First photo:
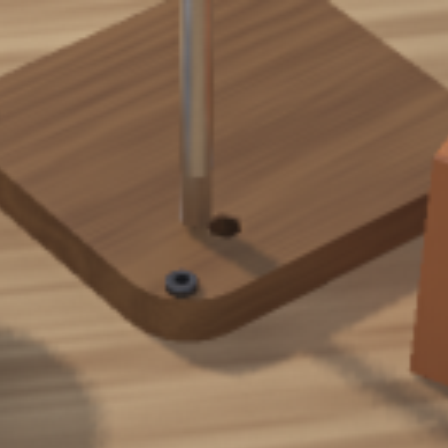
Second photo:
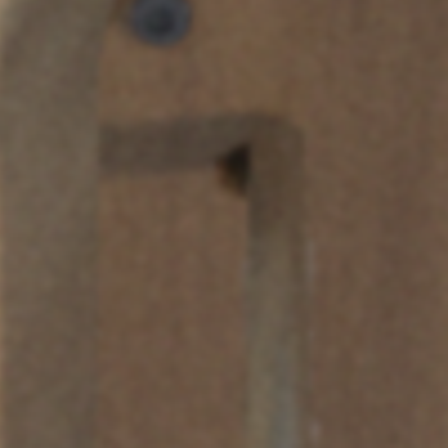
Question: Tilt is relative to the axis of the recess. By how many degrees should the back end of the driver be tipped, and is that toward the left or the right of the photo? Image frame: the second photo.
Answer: 2°, toward the left.

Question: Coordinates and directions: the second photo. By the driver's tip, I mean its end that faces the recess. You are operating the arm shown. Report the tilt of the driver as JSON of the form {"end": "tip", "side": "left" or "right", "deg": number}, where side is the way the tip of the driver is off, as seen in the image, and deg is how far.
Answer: {"end": "tip", "side": "left", "deg": 2}

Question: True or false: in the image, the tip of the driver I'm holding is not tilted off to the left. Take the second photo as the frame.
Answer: False

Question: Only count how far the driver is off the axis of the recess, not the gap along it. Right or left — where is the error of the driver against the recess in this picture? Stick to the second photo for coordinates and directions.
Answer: Right

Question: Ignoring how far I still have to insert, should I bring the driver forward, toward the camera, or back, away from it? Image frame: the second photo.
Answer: I should bring it back.

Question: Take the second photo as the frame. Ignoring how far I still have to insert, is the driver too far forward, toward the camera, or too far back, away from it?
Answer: It's too far forward.
